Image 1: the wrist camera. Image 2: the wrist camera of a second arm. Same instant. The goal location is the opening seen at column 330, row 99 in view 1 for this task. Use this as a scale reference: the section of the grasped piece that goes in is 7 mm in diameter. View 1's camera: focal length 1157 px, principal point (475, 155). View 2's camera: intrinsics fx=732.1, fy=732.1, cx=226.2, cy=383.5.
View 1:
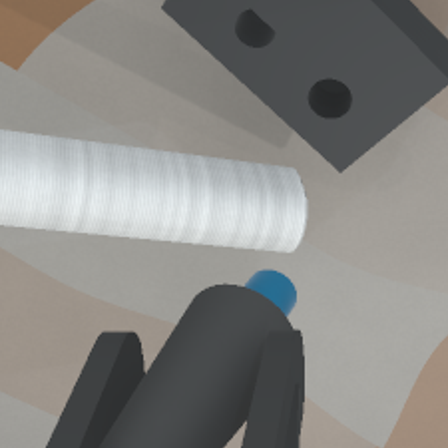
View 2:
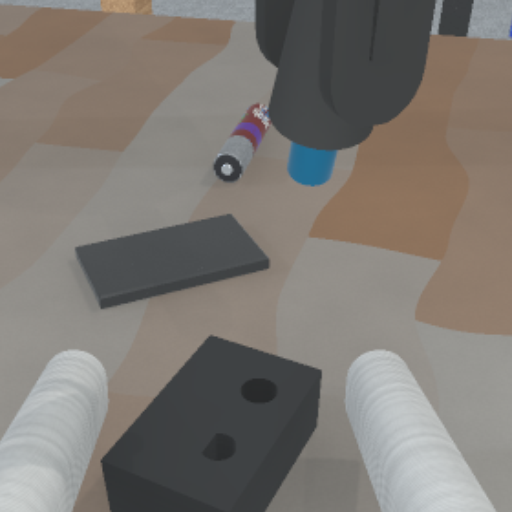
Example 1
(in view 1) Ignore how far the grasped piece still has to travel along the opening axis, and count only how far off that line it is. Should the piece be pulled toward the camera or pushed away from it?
pulled
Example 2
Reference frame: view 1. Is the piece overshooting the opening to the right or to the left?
left
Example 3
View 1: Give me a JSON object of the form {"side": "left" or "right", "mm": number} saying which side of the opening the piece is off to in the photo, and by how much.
{"side": "left", "mm": 2.0}
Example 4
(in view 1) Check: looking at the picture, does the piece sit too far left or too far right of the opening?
Too far left
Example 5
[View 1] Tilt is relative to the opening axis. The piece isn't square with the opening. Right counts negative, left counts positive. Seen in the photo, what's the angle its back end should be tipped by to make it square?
-15°
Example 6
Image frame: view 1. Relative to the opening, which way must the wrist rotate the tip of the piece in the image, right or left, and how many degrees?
Left, 15 degrees
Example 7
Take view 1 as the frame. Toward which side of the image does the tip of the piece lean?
Right
